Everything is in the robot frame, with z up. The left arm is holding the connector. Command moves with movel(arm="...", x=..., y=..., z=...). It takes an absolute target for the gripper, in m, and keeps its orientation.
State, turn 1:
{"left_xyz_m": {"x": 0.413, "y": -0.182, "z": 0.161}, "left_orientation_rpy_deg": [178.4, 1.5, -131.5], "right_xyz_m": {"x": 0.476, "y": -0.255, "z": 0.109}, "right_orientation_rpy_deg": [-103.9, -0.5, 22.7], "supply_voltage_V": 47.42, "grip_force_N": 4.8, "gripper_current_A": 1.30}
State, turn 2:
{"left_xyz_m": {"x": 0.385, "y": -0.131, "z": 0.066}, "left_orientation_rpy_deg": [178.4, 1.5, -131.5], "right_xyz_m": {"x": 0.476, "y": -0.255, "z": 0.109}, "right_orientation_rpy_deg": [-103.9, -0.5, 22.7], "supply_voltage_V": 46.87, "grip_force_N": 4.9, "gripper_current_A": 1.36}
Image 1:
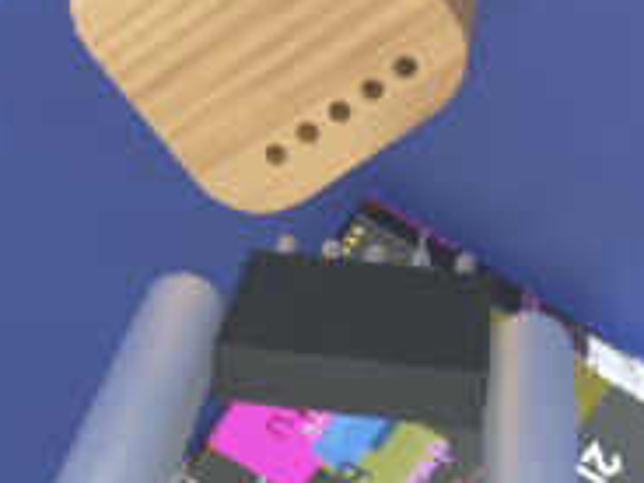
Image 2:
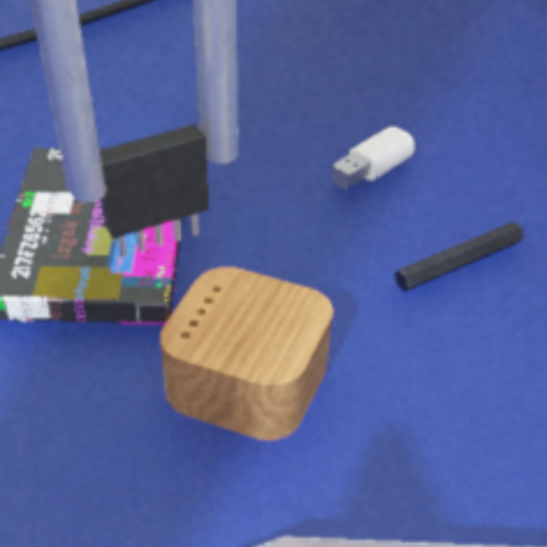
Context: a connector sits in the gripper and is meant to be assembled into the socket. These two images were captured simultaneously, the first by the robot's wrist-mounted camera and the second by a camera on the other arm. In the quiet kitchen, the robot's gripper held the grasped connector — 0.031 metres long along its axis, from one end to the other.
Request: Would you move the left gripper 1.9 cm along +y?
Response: movel(arm="left", x=0.385, y=-0.112, z=0.066)
